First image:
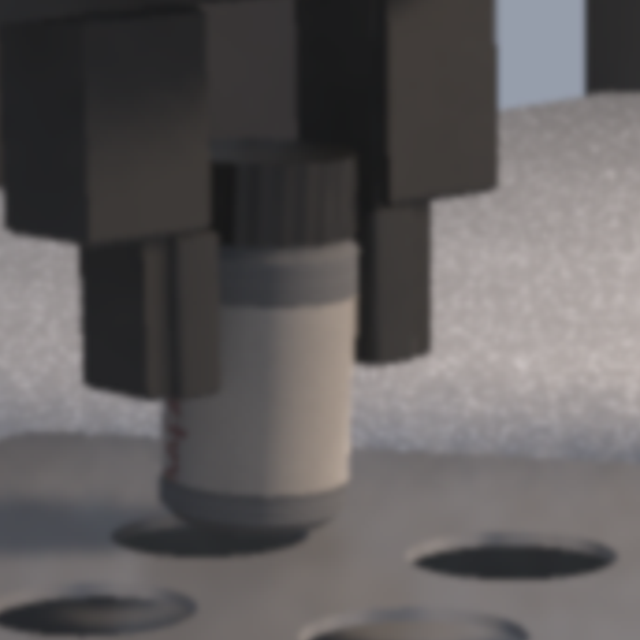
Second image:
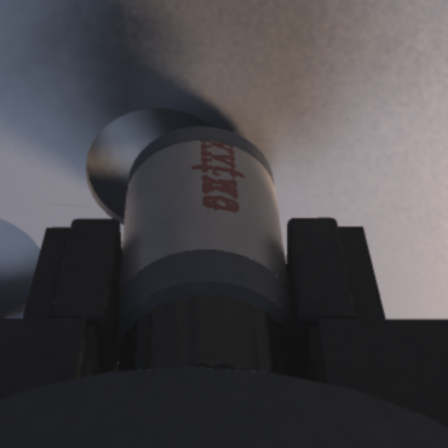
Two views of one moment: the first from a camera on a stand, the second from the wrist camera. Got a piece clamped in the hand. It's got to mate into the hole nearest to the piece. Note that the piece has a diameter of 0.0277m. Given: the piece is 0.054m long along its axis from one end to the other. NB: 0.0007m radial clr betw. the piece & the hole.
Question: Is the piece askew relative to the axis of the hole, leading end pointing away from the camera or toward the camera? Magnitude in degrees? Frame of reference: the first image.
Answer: Away, 2°
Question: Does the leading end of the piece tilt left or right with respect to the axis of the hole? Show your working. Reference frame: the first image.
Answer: Leading end at [251, 513]
50 mm back along its center line: [264, 181]
If it were straight, that would be at [243, 180]
The difference has a component of 20.9 px right
At about 6.93 px/mm, that's 20.9 / 6.93 = 3.0 mm
Its back end leans asin(3.0 / 50) = 3° that way, so its leading end points left
Answer: Left
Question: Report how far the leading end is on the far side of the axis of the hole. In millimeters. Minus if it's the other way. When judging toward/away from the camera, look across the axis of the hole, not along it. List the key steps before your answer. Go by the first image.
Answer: The first image: leading end at [251, 513], hole at [209, 534]
The second image: leading end at [200, 180], hole at [160, 173]
Let g be the gap along the axis, d the offset away from the first image's camera, and s the offset to the right in the first image
s ≈ 6.3 mm
In the first image it looks 3.0 mm out along the axis: 0.97 g + 0.23 d = 3.0
In the second image it looks 0.6 mm out along the axis: 0.57 g - 0.7 d + 0.43 s = 0.6
Solving: g = 2.0 mm, d = 4.6 mm
Answer: 4.6
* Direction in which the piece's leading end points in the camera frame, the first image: [-0.01, 0.97, 0.23]
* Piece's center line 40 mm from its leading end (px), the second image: [205, 347]
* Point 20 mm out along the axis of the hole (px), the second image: [154, 239]
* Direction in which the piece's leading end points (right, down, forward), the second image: [0.01, -0.45, 0.89]
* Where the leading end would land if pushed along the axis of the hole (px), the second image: [200, 174]
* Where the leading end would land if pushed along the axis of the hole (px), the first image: [251, 526]
